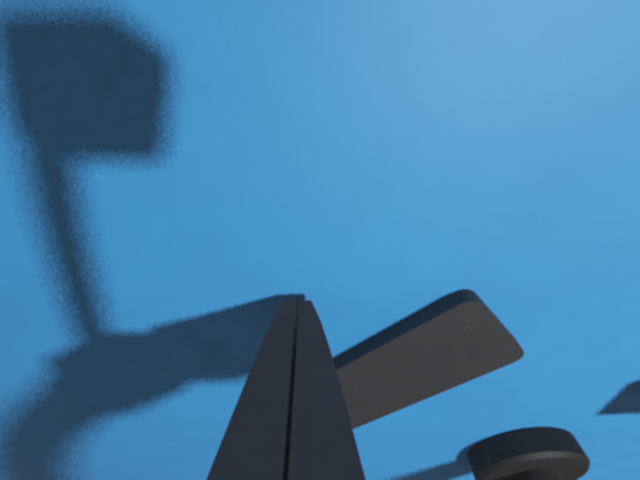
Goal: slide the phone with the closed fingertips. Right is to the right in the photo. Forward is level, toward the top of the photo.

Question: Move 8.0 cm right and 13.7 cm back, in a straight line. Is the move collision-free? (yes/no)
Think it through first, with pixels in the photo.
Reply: Path of the gripper's tip: (298, 307) to (409, 429)
Height above the table: 0.4 cm to 0.4 cm
After 4.0 cm, a finger hits the phone at (350, 362).
Answer: no
